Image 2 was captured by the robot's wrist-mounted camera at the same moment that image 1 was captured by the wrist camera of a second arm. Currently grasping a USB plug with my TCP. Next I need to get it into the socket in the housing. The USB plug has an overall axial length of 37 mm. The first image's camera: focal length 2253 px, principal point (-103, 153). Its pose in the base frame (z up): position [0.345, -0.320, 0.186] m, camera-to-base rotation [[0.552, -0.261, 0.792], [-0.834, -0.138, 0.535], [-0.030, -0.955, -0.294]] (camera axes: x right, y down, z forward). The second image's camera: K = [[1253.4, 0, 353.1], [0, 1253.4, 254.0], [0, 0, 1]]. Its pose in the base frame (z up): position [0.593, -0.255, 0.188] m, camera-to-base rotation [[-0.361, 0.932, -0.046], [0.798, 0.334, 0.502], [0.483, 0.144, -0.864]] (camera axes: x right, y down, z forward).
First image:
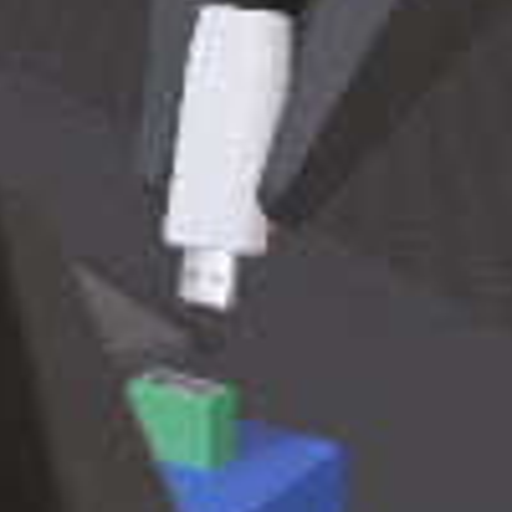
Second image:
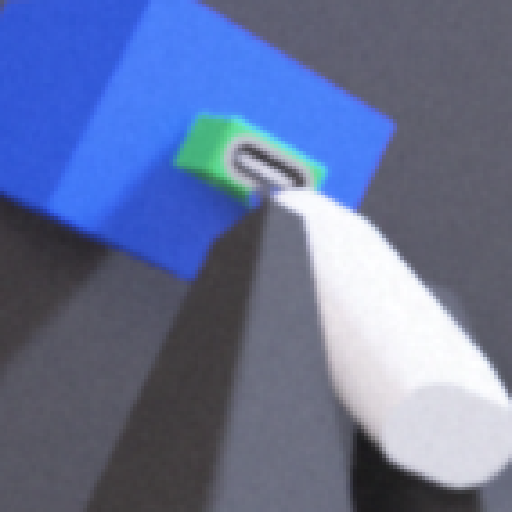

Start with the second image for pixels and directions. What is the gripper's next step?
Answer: Swing the USB plug's tail end 19 degrees up in the image, pivoting on its tip. Move the USB plug 3 mm up in the image and 2 mm farther from the camera. Then slide it straight in.
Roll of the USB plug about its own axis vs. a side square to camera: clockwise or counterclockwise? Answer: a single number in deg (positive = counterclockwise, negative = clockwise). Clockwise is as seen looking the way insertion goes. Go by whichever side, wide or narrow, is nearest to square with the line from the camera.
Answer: 22
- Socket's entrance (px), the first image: (181, 384)
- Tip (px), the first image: (206, 303)
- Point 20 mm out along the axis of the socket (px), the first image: (182, 234)
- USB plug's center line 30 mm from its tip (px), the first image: (238, 66)
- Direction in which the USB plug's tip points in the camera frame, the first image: [-0.13, 0.99, 0.00]
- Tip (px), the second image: (286, 208)
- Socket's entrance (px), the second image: (269, 171)
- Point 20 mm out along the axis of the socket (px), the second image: (367, 191)
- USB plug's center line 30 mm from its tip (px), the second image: (413, 381)
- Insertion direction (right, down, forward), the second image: [-0.48, -0.14, 0.86]
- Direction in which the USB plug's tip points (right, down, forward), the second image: [-0.36, -0.45, 0.82]
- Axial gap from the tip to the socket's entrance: 10 mm
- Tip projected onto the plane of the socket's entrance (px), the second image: (242, 197)
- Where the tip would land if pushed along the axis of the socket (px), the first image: (206, 377)
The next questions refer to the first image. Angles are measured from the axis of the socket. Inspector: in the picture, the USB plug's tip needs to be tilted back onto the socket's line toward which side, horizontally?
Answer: Right
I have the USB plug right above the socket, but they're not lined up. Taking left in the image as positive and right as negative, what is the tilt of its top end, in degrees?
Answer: -7°
